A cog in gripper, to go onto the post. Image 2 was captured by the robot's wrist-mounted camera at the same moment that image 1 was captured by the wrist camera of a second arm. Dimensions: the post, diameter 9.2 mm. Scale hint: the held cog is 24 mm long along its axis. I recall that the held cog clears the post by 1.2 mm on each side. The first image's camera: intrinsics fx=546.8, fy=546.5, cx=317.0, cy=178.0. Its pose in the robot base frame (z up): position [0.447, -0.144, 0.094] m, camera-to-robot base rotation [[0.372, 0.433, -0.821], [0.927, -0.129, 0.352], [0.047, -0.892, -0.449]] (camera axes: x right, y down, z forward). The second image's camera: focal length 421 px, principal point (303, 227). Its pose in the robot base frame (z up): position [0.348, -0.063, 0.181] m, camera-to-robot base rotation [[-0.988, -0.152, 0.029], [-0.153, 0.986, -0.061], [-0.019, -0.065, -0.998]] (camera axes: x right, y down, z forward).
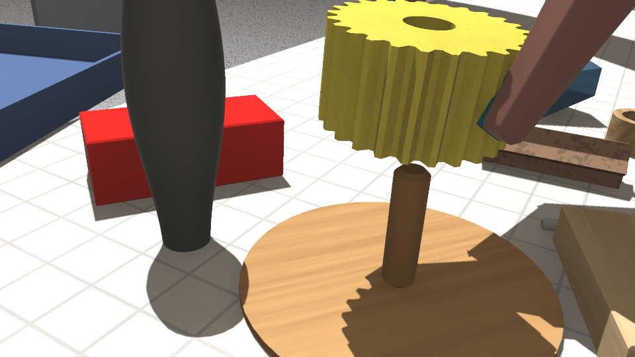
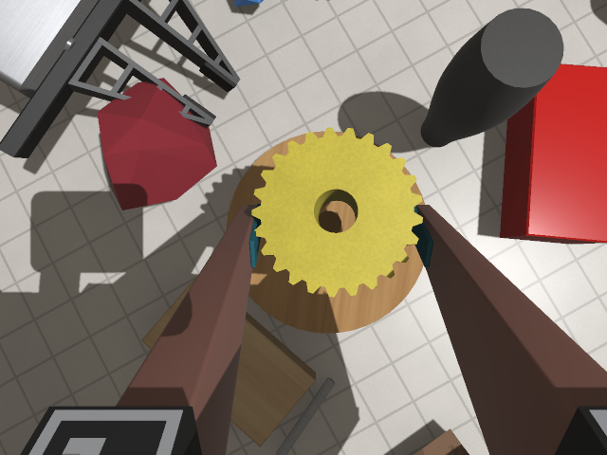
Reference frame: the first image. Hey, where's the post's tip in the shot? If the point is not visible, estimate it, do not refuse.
(413, 168)
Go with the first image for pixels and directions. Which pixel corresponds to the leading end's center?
(411, 121)
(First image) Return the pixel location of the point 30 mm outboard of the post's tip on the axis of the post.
(430, 46)
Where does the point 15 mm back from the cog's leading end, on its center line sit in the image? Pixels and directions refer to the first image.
(422, 60)
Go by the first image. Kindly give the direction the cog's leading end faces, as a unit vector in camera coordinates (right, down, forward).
[-0.08, 0.86, 0.50]
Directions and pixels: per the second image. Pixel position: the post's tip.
(328, 223)
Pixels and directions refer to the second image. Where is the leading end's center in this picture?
(336, 218)
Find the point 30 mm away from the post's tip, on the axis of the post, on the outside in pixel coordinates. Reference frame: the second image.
(332, 215)
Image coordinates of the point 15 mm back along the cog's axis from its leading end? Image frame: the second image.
(336, 214)
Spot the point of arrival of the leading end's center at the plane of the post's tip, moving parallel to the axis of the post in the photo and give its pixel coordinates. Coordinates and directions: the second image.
(334, 221)
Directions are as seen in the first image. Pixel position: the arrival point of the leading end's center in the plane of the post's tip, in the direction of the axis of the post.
(405, 165)
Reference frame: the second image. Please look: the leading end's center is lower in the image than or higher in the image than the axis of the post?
Higher
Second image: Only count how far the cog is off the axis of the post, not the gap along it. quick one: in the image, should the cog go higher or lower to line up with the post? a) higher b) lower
b
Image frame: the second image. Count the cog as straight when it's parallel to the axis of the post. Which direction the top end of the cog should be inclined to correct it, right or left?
It should be inclined to the right.
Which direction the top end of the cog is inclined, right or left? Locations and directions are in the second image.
It is inclined to the left.
